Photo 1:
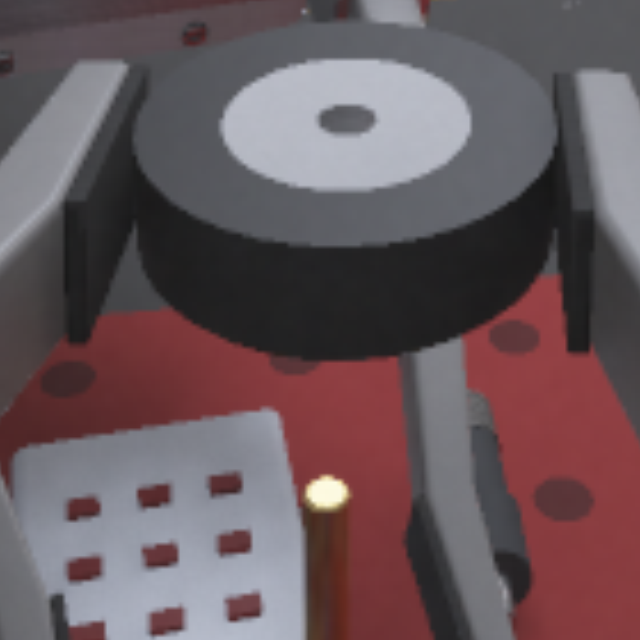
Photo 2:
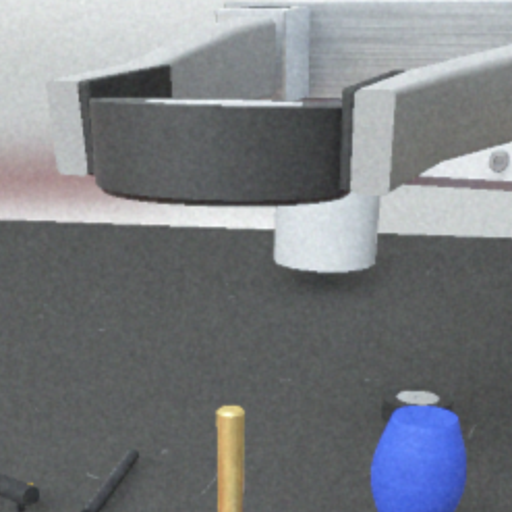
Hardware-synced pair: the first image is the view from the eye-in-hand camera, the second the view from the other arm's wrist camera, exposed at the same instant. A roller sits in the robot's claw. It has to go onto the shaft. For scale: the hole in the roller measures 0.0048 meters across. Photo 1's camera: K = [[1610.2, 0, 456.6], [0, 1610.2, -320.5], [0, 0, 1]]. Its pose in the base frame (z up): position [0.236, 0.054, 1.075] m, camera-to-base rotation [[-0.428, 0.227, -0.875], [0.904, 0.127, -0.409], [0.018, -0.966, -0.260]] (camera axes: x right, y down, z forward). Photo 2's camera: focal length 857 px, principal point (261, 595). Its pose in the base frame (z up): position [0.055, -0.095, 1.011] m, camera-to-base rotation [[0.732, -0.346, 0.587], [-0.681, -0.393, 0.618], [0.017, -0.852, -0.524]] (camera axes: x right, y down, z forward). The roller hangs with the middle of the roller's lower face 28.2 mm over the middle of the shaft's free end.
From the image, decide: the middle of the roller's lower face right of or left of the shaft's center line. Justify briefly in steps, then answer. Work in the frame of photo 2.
Bottom at (225, 190), shaft at (230, 409)
Gap along the axis ≈ 28.2 mm
Pushed straight on, it lands at (226, 401)
Its miss has a component of 4.3 px left
Scale that way ≈ 6.84 px/mm
Offset = 4.3 / 6.84 = 0.6 mm
So: left

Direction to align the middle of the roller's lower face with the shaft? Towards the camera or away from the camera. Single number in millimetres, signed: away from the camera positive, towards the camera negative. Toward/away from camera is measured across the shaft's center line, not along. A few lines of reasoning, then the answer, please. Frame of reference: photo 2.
Photo 2: bottom at (225, 190), shaft at (230, 409)
Photo 1: bottom at (347, 229), shaft at (326, 492)
Let g be the gap along the axis, d the offset away from photo 2's camera, and s the offset to the right in photo 2
s ≈ -0.6 mm
In photo 2 it looks 27.8 mm out along the axis: 0.94 g + 0.33 d = 27.8
In photo 1 it looks 19.0 mm out along the axis: 0.75 g - 0.63 d - 0.22 s = 19.0
Solving: g = 28.3 mm, d = 3.7 mm
So: -3.7
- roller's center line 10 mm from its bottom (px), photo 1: (347, 119)
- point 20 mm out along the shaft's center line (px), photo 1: (325, 294)
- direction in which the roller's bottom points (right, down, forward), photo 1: [-0.02, 0.96, 0.27]
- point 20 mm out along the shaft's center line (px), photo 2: (230, 263)
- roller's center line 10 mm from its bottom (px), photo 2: (225, 102)
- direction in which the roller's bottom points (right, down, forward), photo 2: [-0.02, 0.86, 0.52]
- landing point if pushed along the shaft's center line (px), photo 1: (347, 518)
